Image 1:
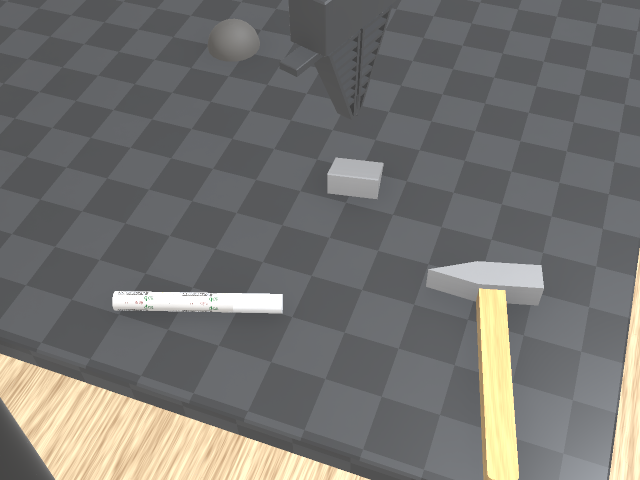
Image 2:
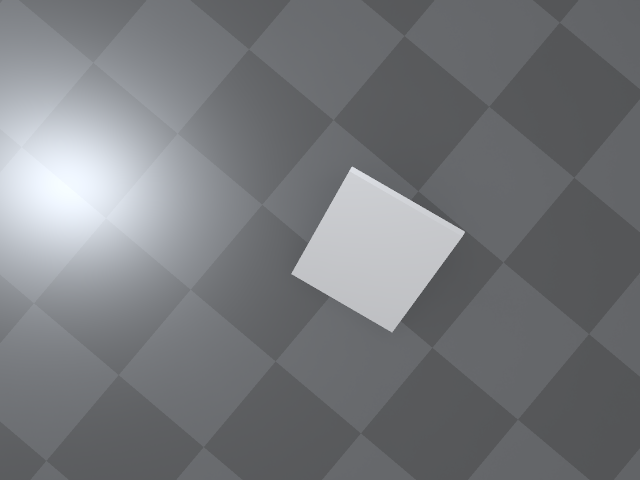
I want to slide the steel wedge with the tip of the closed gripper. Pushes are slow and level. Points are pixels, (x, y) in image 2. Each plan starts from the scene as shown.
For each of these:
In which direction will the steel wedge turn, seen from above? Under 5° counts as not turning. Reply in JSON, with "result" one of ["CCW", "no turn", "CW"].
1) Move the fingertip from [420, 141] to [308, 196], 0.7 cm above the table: {"result": "CCW"}
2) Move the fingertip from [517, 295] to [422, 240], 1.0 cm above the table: {"result": "CCW"}
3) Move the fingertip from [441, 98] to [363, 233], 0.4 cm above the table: {"result": "CCW"}
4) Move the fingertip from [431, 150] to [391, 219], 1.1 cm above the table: {"result": "no turn"}
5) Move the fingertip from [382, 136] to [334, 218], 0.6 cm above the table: {"result": "CCW"}
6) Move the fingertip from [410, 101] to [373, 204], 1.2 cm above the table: {"result": "CCW"}
